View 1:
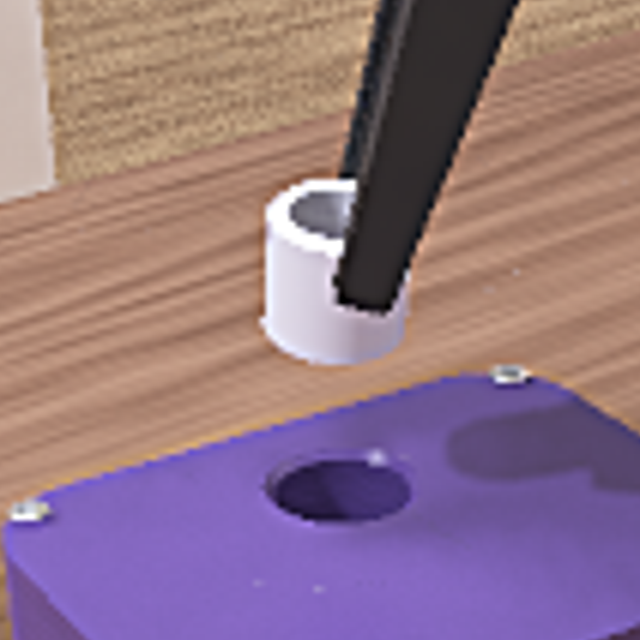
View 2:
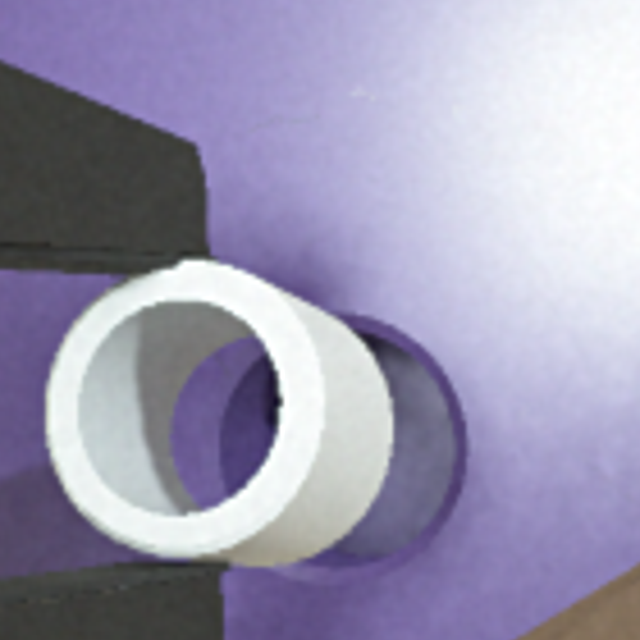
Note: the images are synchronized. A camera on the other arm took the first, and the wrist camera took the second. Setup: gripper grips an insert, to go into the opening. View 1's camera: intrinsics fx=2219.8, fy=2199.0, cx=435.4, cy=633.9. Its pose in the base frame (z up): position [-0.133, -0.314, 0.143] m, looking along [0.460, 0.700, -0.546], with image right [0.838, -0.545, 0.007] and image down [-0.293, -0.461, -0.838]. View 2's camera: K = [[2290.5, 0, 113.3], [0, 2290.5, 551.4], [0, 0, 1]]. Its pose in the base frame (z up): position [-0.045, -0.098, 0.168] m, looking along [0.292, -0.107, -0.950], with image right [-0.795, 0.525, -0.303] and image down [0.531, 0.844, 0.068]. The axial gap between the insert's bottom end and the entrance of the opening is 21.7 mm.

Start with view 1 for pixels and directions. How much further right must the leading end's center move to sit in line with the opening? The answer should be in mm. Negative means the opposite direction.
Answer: 0.6

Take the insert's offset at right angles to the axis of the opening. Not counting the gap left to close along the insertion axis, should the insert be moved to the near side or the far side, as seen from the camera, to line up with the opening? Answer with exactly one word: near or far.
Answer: far

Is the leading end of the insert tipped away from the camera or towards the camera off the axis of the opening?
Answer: Away

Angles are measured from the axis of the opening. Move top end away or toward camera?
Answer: away

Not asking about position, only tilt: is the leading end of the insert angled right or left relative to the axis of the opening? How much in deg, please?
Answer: Left, 4°

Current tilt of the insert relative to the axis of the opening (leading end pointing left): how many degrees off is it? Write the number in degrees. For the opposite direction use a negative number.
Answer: 4

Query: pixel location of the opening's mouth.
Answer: (342, 484)

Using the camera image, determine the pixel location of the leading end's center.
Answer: (334, 326)

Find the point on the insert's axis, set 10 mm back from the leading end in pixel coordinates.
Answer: (339, 249)

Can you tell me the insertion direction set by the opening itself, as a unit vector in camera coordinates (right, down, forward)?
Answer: [-0.01, 0.84, 0.55]

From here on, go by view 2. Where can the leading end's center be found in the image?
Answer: (262, 432)

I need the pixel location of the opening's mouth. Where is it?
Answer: (331, 449)

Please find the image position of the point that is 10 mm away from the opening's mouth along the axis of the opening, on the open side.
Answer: (298, 453)

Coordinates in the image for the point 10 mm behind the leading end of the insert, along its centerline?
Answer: (206, 415)

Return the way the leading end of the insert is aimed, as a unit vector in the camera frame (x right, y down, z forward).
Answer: [0.37, 0.05, 0.93]

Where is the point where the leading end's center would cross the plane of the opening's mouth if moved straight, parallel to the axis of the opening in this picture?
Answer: (338, 426)

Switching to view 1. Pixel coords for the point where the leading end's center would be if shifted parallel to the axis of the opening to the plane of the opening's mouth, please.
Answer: (337, 490)
